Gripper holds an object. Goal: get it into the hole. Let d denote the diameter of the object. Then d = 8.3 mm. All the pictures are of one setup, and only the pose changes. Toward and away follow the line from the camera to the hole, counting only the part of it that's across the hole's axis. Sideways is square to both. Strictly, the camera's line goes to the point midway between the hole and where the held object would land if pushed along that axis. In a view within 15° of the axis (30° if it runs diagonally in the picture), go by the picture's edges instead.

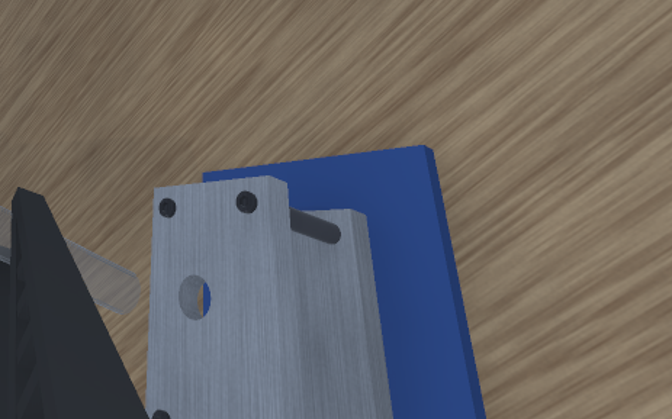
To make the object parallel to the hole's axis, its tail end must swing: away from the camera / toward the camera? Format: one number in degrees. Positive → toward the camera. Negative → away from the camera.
-2.8
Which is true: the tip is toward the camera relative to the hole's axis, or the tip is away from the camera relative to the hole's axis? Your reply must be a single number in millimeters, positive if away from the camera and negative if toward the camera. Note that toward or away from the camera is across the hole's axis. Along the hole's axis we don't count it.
-3.5

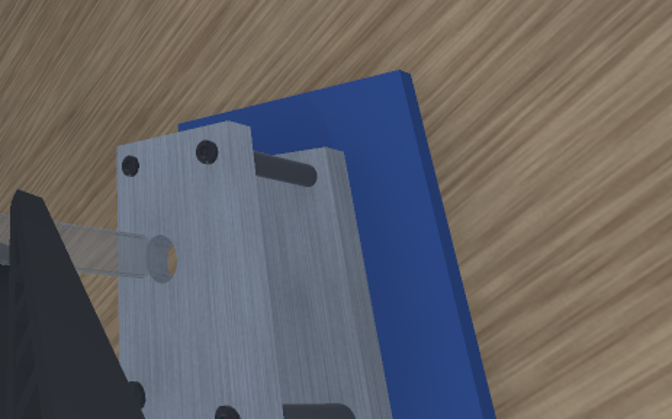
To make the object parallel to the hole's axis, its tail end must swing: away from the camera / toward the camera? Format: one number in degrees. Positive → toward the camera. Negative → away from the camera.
0.0
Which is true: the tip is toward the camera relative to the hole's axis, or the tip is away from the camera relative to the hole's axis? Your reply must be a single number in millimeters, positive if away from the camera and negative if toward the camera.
0.0

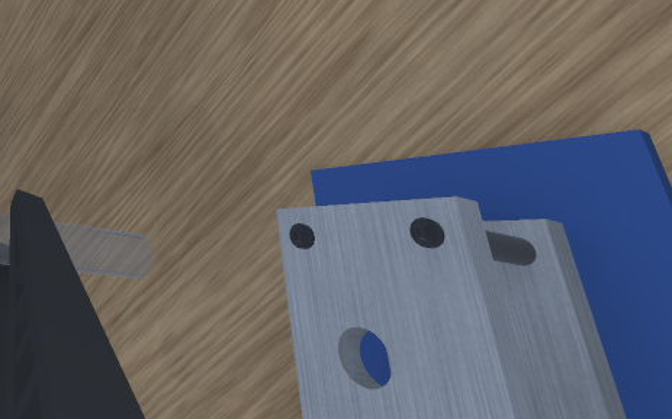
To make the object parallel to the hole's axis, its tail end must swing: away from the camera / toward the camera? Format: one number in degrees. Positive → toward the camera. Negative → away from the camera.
0.1
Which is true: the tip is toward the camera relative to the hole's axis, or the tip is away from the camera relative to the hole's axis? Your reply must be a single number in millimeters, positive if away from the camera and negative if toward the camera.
27.1

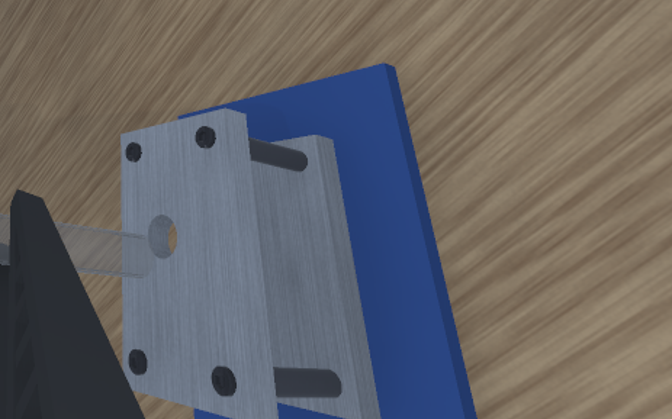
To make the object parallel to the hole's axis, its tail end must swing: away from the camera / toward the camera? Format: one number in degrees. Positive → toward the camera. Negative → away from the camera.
0.3
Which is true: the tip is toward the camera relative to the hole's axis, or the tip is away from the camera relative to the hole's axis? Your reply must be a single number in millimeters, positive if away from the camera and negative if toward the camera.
-6.2

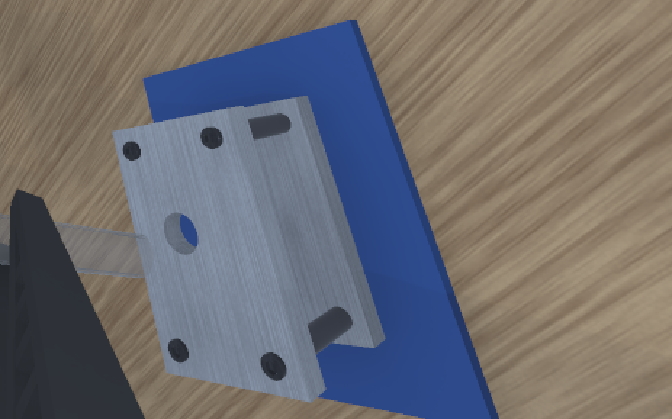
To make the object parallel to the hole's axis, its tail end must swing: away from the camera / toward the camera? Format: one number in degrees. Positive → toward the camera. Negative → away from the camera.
2.3
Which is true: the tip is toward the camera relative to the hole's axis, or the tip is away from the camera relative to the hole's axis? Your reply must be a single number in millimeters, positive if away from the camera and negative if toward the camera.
-3.9

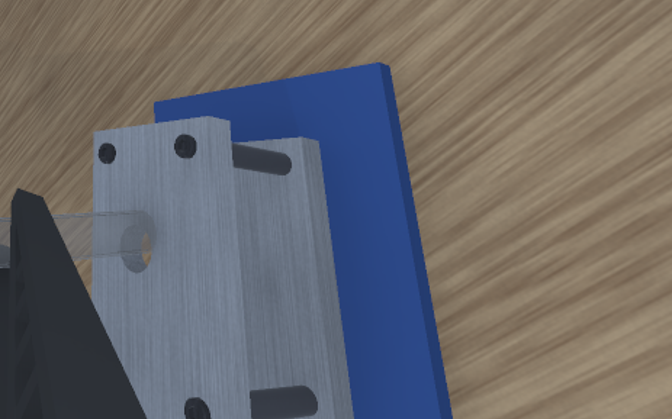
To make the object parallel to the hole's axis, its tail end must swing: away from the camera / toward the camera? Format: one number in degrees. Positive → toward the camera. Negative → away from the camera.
4.7
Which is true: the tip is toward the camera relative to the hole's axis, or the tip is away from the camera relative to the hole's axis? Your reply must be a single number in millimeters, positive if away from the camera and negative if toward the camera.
-3.0

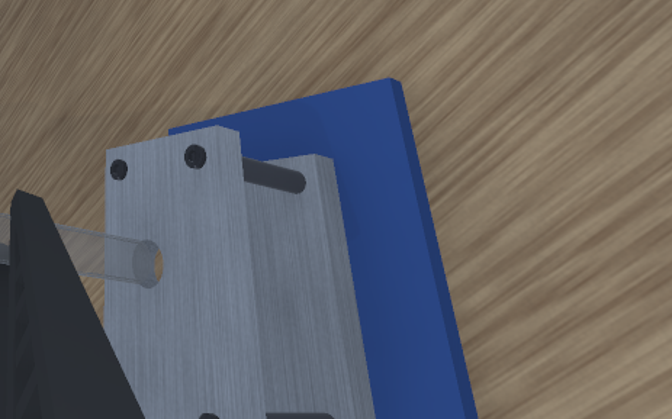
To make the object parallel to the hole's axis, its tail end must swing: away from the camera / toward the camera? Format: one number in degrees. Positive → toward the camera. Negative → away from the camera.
-0.8
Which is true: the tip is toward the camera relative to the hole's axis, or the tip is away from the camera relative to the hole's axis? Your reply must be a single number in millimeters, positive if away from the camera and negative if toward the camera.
0.0
